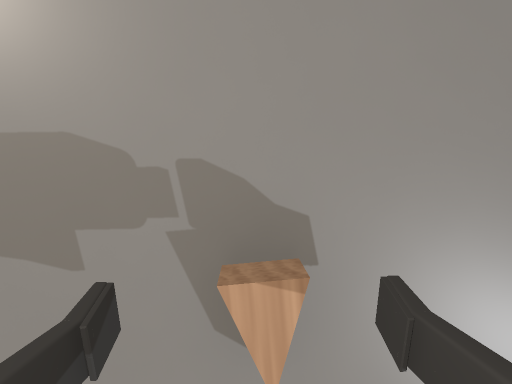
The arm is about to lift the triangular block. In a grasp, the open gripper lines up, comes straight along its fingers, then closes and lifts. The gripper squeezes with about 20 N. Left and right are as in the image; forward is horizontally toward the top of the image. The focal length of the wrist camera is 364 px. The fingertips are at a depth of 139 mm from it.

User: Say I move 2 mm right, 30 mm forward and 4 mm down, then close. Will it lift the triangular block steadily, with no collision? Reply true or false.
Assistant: false

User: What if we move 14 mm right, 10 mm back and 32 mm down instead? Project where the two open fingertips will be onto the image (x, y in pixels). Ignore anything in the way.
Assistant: (172, 300) and (382, 295)

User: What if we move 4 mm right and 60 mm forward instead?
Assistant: (125, 148) and (391, 144)
